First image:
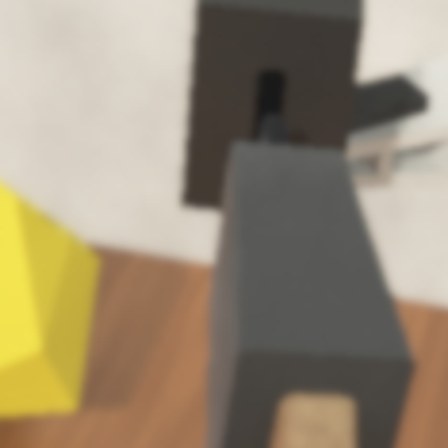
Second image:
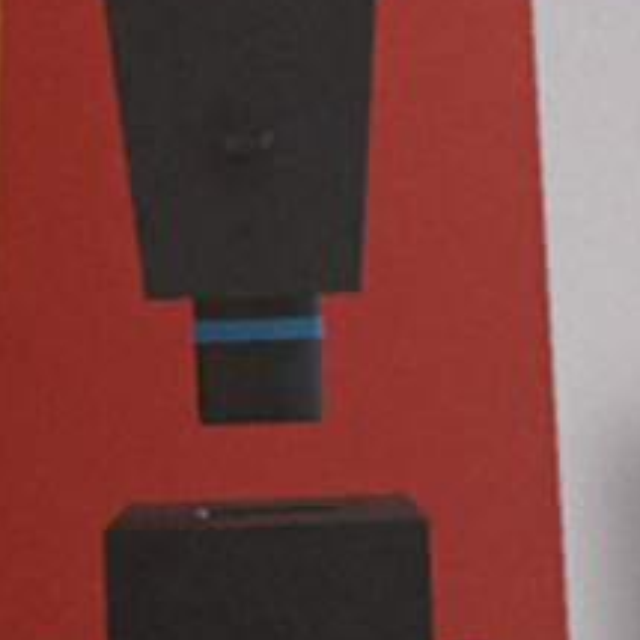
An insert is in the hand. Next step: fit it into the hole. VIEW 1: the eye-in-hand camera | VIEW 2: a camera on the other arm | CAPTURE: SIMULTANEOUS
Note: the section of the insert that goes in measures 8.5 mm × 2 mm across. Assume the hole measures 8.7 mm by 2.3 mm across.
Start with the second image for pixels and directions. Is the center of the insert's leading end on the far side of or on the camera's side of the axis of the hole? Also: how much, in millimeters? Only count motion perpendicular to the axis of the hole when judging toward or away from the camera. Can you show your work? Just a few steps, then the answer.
The second image: leading end at (261, 421), hole at (265, 510)
The first image: leading end at (267, 157), hole at (269, 117)
Let g be the gap along the axis, d the offset away from the second image's camera, and s the offset to the right in the second image
s ≈ 0.0 mm
In the second image it looks 5.9 mm out along the axis: 0.99 g + 0.13 d = 5.9
In the first image it looks 0.1 mm across the axis (right is positive): -1.0 d + 0.03 s = 0.1
Solving: g = 6.0 mm, d = -0.1 mm
Answer: 0.1 mm to the camera's side
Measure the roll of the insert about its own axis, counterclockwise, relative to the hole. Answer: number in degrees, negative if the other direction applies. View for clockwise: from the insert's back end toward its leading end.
-3
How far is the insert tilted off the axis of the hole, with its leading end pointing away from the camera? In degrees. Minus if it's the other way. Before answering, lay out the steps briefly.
Leading end at (261, 421)
20 mm back along its center line: (248, 117)
If it were straight, that would be at (250, 122)
The difference has a component of 5.9 px towards the camera
At about 2.76 px/mm, that's 5.9 / 2.76 = 2.1 mm
Its back end leans asin(2.1 / 20) = 6° that way, so its leading end points away from the camera
Answer: 6
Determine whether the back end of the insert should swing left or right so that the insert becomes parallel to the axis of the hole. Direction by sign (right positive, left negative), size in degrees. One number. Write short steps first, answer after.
Leading end at (261, 421)
20 mm back along its center line: (248, 117)
If it were straight, that would be at (250, 122)
The difference has a component of 1.0 px left
At about 15.2 px/mm, that's 1.0 / 15.2 = 0.1 mm
Its back end leans asin(0.1 / 20) = 0° that way
Answer: 0
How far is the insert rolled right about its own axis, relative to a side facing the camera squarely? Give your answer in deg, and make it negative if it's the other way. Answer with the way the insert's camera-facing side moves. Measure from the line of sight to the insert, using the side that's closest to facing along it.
-3
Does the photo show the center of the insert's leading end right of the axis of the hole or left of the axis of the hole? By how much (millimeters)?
0.0 mm
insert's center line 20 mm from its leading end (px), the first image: (287, 318)
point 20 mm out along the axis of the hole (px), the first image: (259, 263)
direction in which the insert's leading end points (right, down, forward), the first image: [-0.12, -0.58, 0.80]
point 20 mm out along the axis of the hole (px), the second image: (254, 210)
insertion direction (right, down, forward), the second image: [0.04, 1.00, -0.01]
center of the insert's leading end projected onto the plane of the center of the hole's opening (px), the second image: (265, 510)
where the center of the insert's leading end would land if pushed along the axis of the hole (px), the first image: (270, 118)
